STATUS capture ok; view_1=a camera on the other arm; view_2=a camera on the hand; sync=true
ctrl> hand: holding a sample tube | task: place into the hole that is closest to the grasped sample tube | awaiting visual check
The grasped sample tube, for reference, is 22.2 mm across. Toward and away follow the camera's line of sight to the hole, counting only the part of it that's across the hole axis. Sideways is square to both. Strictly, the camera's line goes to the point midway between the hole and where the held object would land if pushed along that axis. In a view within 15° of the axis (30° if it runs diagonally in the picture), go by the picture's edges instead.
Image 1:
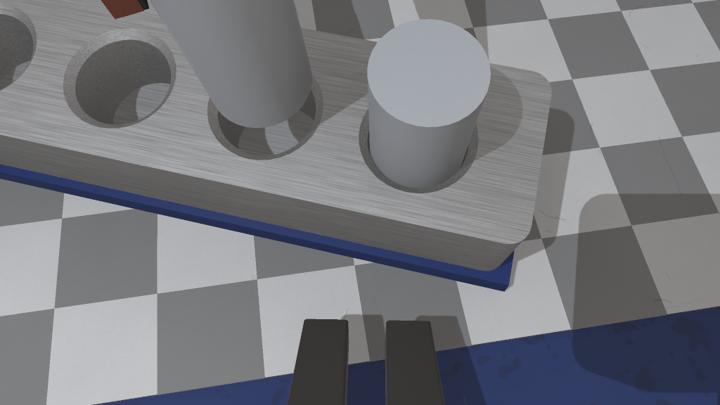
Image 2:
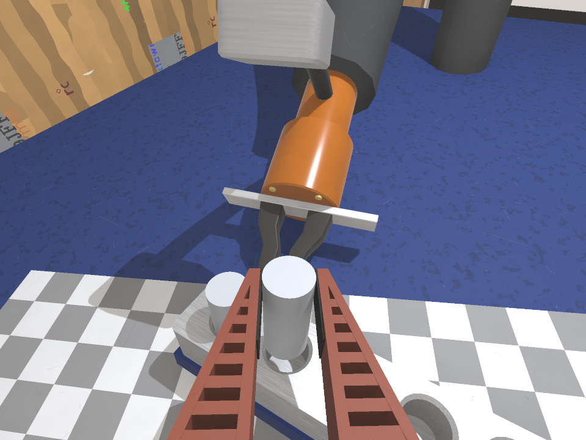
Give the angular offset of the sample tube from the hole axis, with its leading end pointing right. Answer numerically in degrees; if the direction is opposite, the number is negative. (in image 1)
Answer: 1.4
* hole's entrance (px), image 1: [265, 106]
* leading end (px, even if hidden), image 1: [261, 83]
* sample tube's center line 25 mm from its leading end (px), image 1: [231, 10]
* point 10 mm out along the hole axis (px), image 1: [256, 84]
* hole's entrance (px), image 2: [287, 348]
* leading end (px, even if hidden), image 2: [285, 339]
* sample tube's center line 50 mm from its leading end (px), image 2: [289, 276]
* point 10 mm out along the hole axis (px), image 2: [287, 338]
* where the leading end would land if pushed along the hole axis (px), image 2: [285, 348]
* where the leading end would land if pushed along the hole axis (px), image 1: [269, 104]
